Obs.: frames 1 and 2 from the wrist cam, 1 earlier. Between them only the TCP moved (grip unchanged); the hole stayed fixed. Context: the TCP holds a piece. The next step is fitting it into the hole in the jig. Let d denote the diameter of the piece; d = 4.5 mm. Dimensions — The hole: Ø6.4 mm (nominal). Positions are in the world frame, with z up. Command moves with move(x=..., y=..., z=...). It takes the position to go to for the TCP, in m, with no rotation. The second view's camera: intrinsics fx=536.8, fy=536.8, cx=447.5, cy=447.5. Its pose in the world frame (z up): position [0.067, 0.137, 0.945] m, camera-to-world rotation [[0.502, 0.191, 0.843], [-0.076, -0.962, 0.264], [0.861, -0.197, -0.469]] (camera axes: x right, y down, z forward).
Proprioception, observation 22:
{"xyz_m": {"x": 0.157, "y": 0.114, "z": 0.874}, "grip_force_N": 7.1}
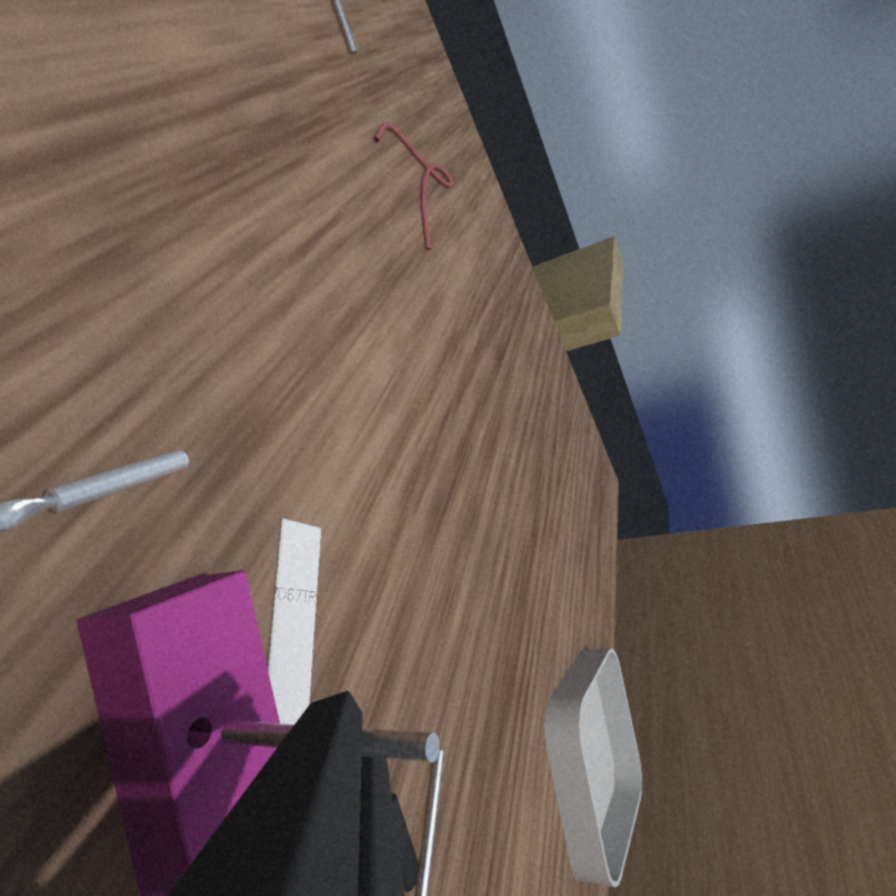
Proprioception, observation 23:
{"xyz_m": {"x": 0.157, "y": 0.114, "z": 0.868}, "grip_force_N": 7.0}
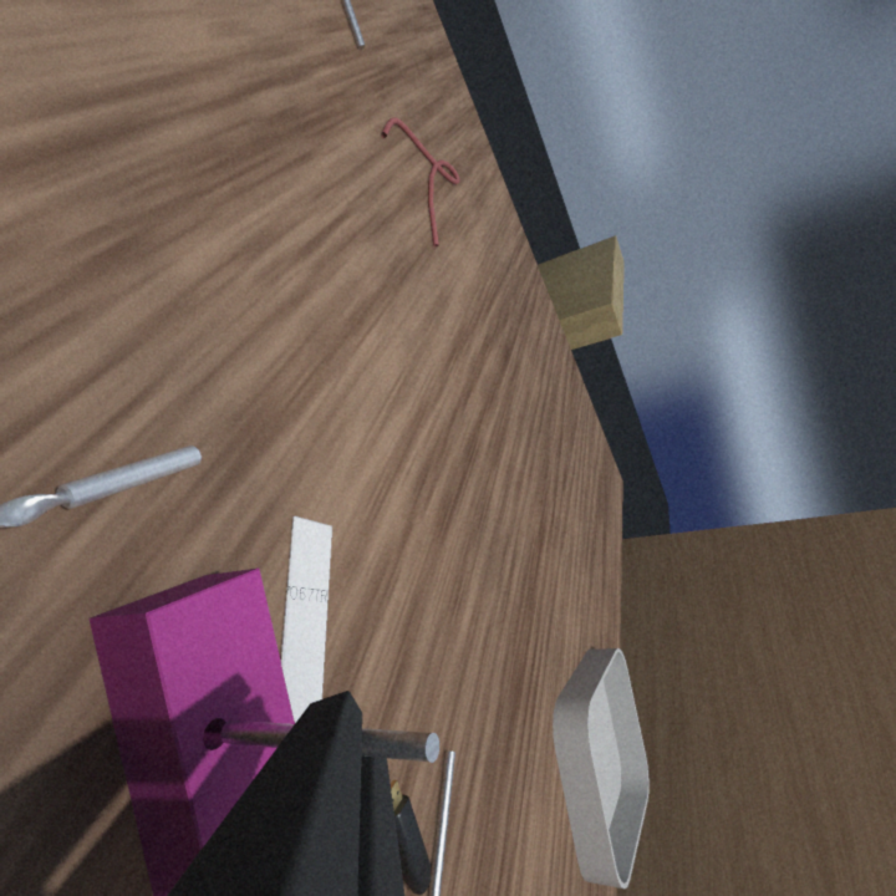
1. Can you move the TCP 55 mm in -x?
move(x=0.102, y=0.114, z=0.868)

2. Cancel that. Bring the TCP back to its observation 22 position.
move(x=0.157, y=0.114, z=0.874)

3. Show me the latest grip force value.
7.0 N

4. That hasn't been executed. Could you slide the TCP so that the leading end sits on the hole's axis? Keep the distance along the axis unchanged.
move(x=0.157, y=0.113, z=0.868)
